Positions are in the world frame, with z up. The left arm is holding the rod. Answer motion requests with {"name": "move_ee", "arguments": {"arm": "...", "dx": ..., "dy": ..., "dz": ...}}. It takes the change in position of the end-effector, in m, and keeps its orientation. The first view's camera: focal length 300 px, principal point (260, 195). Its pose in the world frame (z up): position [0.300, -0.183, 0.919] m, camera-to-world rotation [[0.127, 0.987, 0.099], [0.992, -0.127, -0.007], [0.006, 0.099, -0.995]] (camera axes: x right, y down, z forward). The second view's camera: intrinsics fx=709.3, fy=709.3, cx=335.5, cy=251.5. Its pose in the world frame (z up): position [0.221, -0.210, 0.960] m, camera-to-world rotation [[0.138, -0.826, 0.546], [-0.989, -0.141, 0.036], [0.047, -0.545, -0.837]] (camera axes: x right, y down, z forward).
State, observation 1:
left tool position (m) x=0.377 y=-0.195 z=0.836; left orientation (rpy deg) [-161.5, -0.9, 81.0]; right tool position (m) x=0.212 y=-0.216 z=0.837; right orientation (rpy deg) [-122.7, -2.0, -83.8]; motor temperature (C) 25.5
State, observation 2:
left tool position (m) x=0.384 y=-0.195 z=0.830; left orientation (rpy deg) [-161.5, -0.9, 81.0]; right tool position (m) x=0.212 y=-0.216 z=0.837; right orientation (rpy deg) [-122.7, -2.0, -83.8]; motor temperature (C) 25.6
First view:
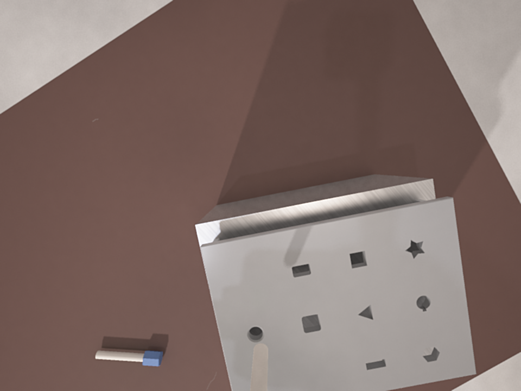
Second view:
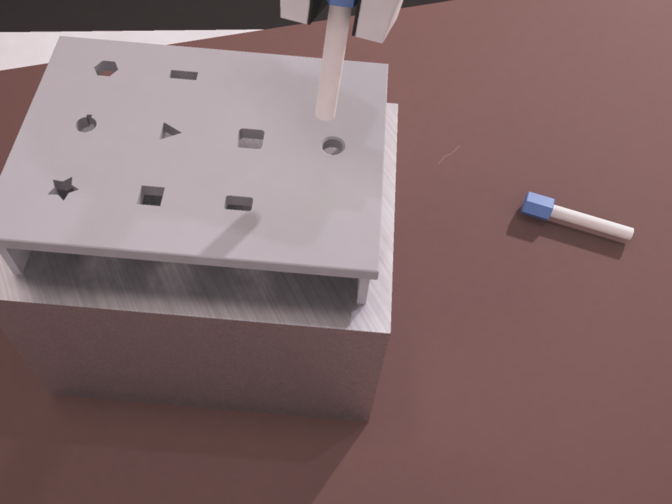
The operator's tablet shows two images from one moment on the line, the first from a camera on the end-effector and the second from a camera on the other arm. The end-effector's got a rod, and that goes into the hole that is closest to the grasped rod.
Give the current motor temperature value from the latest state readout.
25.6 C

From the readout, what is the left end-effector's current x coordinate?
0.384 m

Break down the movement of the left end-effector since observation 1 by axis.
x=0.007 y=0.000 z=-0.006
